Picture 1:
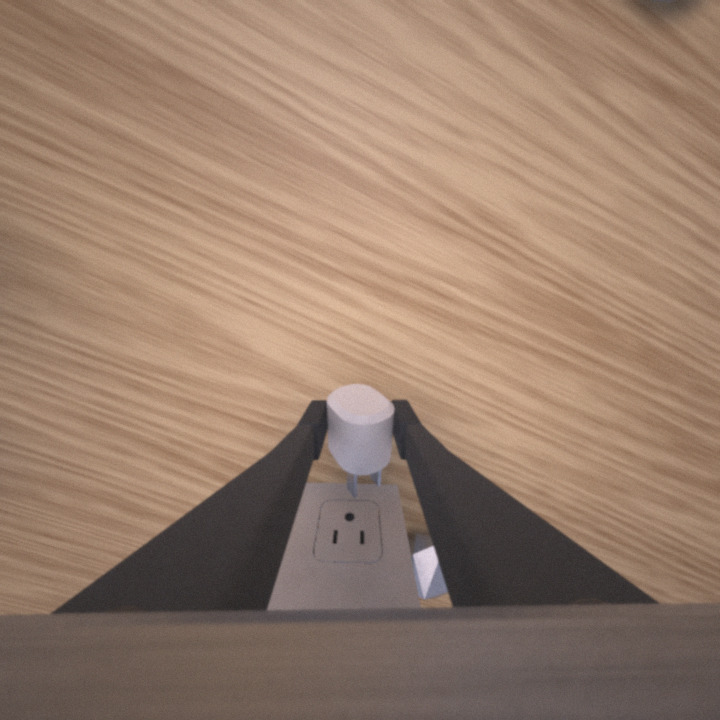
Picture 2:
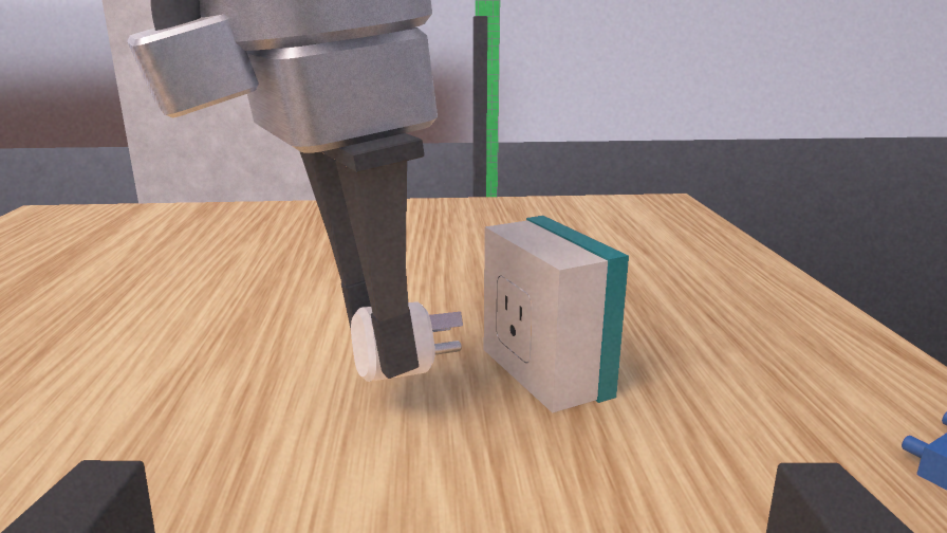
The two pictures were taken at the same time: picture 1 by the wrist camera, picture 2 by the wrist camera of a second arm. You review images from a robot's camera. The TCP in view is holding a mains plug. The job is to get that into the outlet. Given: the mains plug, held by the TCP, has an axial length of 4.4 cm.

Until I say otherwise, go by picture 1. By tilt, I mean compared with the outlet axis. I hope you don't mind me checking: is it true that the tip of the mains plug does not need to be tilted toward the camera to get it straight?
No

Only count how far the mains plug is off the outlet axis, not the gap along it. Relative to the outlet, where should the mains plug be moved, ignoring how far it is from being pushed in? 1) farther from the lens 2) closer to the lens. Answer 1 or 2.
2

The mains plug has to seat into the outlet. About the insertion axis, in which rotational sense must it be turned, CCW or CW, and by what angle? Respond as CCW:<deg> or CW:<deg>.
CW:31

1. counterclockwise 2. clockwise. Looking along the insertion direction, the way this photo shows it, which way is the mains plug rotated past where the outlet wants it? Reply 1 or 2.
1

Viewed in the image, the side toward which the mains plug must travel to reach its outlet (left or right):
Left

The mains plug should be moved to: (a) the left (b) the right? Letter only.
a
